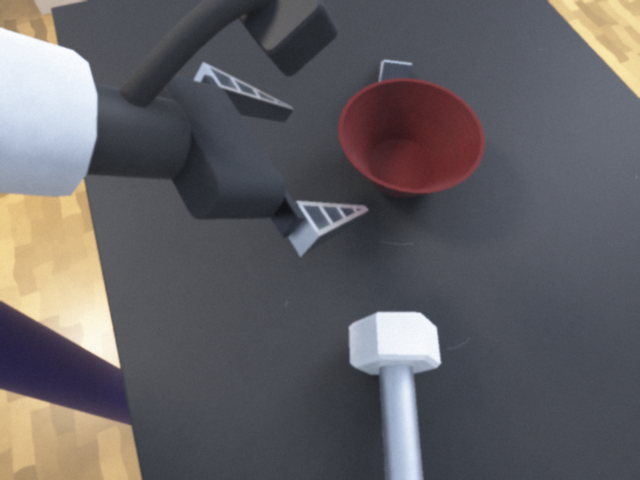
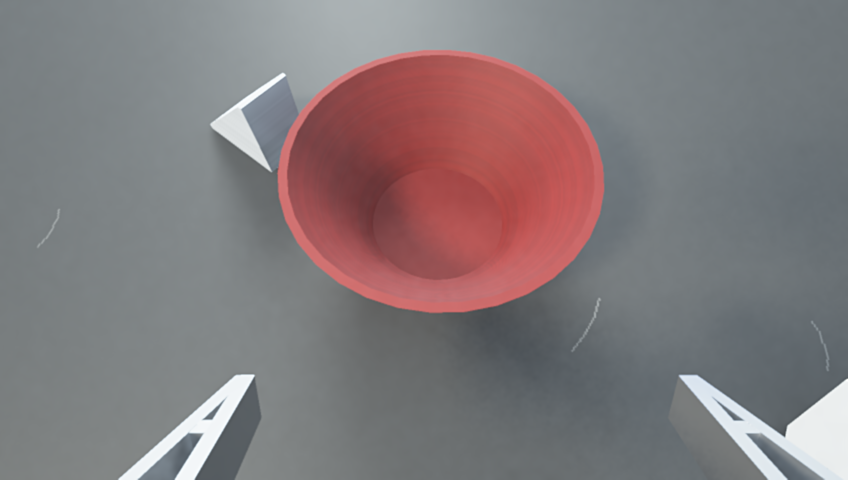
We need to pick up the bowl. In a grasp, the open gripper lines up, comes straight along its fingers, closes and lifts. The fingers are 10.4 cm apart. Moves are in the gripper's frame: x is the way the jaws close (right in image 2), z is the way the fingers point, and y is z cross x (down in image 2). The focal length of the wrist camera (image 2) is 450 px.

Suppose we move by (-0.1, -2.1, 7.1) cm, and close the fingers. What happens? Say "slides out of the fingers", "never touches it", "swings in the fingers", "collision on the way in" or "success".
collision on the way in
